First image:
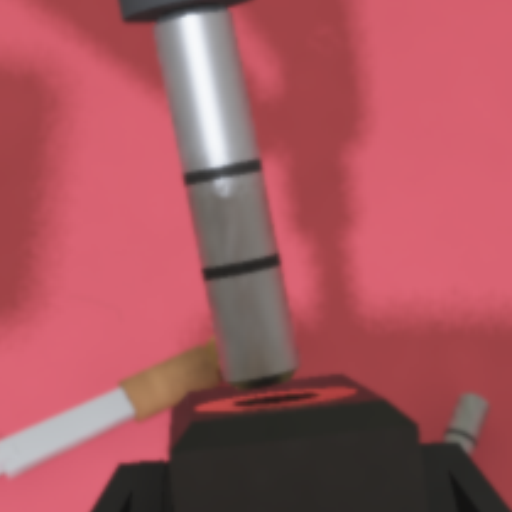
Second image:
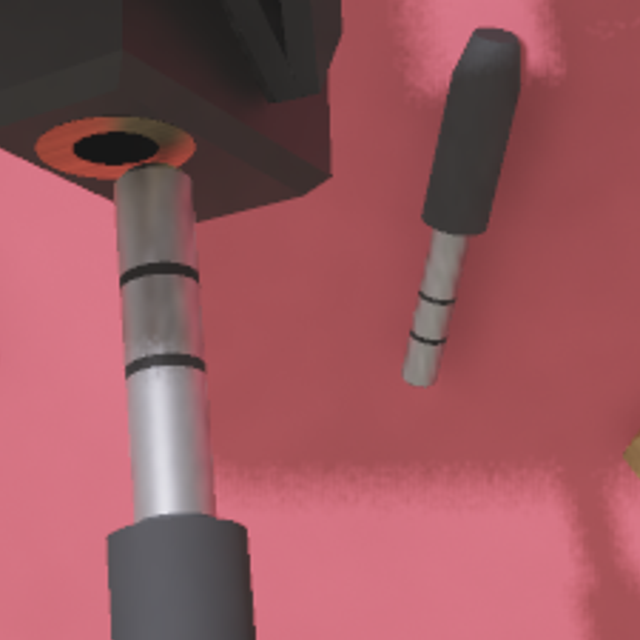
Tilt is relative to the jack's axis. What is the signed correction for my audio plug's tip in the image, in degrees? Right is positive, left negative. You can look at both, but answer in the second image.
2°
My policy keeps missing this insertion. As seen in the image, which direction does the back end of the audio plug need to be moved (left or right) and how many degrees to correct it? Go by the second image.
Left, 2 degrees
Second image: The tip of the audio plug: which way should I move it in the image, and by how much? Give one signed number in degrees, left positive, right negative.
-2°
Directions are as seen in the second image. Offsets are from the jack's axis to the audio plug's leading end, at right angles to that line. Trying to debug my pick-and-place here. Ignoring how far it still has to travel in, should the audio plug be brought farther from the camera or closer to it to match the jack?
Closer
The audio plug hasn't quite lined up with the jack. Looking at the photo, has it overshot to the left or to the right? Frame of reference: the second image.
It has overshot to the right.
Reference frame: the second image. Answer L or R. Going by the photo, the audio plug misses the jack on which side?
R
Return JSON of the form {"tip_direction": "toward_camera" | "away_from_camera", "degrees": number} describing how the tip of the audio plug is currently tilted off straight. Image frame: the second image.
{"tip_direction": "away_from_camera", "degrees": 6}
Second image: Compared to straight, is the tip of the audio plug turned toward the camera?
No
